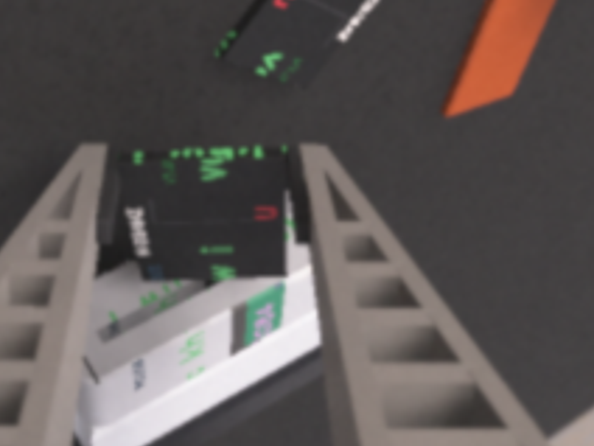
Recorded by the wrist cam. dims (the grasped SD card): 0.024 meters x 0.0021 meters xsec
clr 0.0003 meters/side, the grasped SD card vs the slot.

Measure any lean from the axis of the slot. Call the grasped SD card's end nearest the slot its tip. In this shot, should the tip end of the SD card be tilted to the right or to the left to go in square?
It should be tilted to the left.
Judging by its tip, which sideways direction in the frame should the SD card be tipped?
Left
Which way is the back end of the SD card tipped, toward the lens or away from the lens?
Toward the lens
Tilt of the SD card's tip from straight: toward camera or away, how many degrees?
Away, 2°
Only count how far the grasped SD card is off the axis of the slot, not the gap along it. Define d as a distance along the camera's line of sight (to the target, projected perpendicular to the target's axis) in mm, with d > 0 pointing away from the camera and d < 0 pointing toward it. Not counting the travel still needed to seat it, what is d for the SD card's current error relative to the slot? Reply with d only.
2
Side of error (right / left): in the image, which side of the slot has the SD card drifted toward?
Right
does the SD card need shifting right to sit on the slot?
no
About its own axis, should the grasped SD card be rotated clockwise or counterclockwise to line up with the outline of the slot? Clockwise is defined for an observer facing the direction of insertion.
counterclockwise
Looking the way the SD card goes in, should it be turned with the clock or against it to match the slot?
Against it
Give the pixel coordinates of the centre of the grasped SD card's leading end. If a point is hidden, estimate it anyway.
(214, 274)
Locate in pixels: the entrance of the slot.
(165, 303)
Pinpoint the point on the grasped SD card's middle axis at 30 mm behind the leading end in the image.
(202, 163)
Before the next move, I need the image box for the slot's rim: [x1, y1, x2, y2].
[95, 264, 231, 343]
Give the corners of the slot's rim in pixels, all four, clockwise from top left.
(95, 330), (223, 264), (231, 276), (103, 343)
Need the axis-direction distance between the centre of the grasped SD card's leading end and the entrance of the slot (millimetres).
5 mm
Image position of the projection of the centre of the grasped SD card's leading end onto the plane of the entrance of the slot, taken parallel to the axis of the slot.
(214, 291)
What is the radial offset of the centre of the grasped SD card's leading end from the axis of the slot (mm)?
9 mm
